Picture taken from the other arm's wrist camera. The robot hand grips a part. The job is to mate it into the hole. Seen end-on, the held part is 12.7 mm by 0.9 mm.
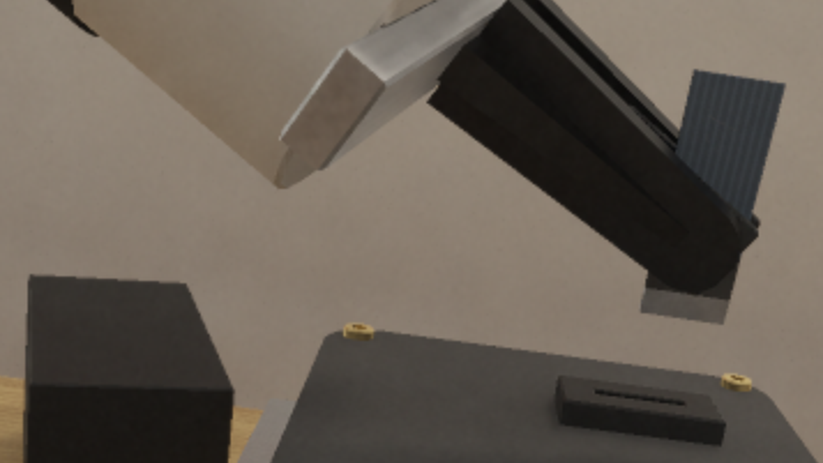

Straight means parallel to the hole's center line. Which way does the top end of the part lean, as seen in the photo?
Right
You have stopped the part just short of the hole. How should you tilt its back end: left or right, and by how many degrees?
Left, 2°
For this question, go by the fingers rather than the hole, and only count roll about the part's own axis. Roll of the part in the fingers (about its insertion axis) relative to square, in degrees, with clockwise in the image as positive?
-12°
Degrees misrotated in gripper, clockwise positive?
-12°
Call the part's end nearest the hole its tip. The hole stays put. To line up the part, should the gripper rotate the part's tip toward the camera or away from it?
Rotate the tip 10° toward the camera.
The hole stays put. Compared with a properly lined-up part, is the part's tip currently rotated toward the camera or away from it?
The tip is rotated 10° away from the camera.
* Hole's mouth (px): [640, 397]
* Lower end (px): [681, 317]
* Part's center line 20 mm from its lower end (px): [712, 190]
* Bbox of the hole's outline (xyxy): [595, 389, 685, 405]
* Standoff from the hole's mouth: 14 mm
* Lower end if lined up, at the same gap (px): [656, 308]
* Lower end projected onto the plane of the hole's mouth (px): [663, 407]
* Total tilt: 10 deg
